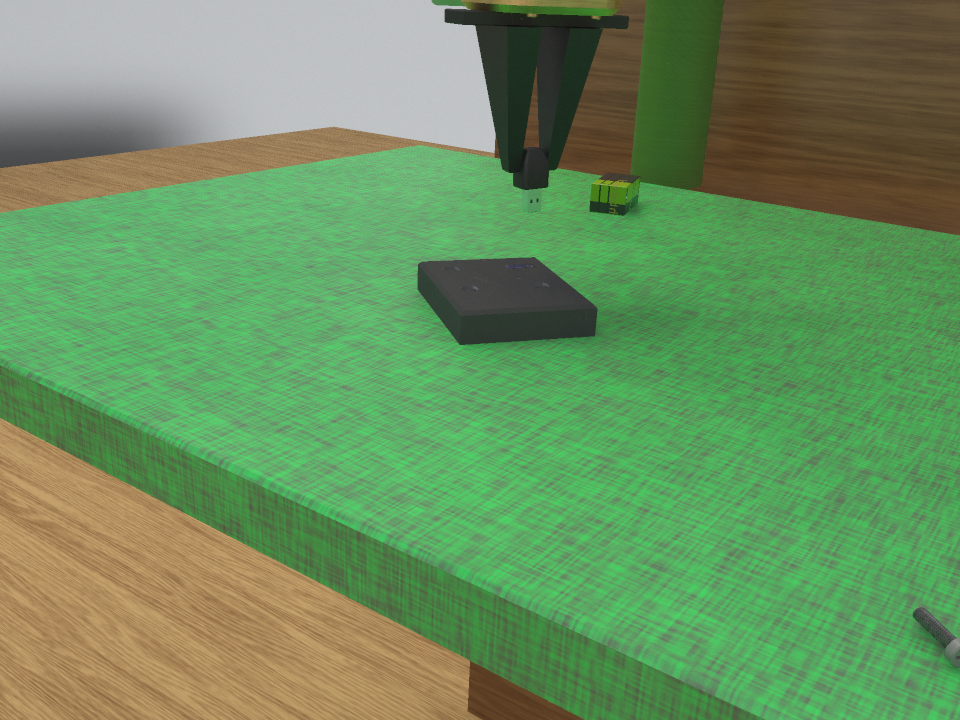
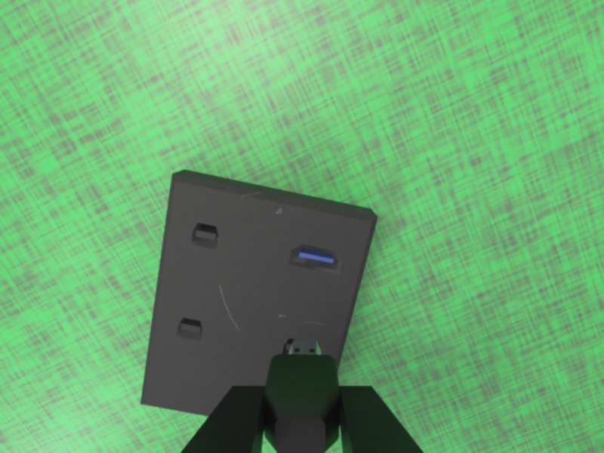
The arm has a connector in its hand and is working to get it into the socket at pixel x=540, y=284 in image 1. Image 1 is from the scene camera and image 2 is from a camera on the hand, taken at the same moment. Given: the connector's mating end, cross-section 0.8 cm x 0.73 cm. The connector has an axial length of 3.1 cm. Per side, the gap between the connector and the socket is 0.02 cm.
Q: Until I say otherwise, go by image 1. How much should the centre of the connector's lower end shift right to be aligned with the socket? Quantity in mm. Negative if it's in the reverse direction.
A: 7.2
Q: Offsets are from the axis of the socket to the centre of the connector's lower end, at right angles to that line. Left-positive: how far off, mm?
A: 7.2 mm
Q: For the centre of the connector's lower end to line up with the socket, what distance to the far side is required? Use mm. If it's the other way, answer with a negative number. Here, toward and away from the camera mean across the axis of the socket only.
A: -16.9
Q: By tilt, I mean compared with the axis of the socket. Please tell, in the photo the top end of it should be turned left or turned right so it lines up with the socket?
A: right
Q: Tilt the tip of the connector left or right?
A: Left
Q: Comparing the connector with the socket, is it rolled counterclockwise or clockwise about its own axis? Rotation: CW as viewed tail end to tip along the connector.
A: Counterclockwise
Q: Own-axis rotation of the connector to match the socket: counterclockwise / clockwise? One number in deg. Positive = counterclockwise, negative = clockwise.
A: -12
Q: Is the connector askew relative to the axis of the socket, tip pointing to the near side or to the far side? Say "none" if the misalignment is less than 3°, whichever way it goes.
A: none
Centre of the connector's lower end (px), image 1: (530,210)
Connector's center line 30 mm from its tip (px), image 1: (531,150)
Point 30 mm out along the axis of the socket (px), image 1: (544,225)
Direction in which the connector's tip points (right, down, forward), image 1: [0.00, 0.93, 0.36]
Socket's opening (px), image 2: (295,349)
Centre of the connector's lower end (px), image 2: (305,352)
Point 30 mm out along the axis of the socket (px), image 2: (293,407)
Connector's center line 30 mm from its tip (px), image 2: (300,434)
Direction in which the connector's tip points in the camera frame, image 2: [0.04, -0.20, 0.98]
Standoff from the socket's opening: 32.9 mm
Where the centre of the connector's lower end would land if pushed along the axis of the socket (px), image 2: (304,300)
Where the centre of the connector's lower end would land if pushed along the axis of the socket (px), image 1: (526,274)
